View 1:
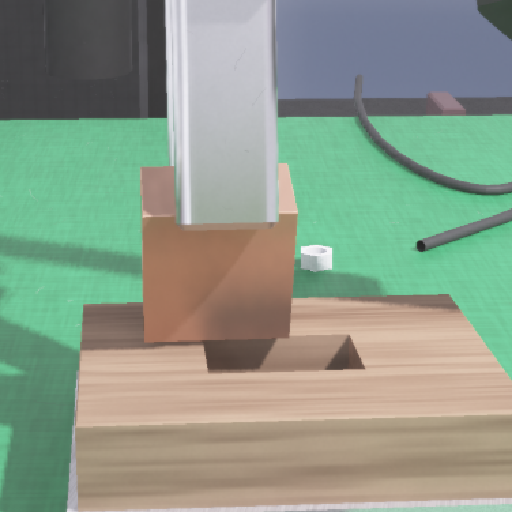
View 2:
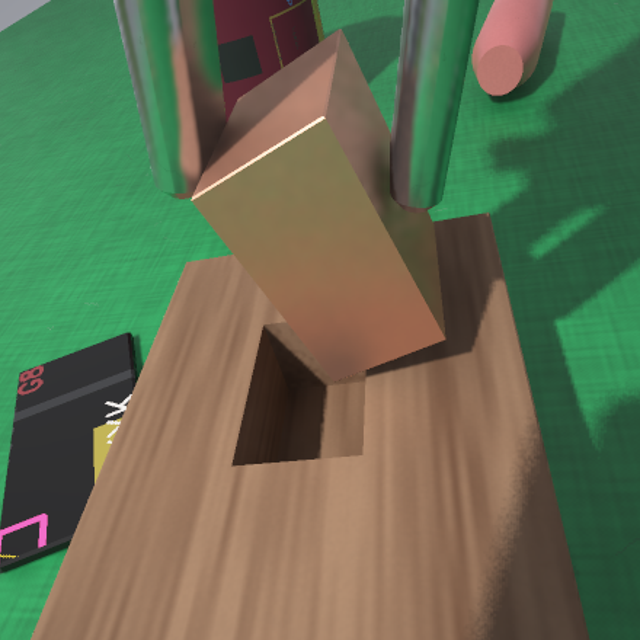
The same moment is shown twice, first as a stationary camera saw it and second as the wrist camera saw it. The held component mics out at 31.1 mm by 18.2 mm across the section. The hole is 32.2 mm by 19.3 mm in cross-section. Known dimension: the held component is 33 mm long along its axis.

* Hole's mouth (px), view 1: [281, 353]
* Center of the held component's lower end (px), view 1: [214, 314]
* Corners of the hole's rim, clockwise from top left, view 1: [202, 338], [349, 334], [365, 369], [208, 373]
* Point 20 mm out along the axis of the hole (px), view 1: [282, 263]
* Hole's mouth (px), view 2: [306, 381]
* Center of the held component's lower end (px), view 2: [388, 298]
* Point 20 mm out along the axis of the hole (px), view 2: [269, 274]
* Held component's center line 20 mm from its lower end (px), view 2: [325, 195]
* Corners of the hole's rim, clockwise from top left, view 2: [263, 324], [368, 310], [362, 455], [231, 466]
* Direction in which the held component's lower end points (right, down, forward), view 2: [0.51, 0.58, 0.64]
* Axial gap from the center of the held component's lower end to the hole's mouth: 4 mm
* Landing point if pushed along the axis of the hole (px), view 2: [391, 317]
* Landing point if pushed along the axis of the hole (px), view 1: [214, 330]
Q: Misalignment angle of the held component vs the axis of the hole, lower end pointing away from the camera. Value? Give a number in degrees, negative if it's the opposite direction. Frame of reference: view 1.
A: 18
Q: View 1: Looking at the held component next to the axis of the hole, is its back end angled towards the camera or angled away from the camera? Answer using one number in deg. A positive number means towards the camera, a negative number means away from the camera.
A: 18
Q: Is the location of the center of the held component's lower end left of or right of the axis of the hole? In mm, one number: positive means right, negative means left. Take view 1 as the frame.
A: -15
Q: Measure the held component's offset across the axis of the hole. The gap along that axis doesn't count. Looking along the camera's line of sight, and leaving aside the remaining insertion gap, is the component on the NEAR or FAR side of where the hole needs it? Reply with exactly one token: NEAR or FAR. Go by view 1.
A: FAR
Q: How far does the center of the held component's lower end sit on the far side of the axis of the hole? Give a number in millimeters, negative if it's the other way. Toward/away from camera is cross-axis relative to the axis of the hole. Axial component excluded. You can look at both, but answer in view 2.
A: 10
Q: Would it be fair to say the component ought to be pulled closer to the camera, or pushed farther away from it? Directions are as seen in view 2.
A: pulled
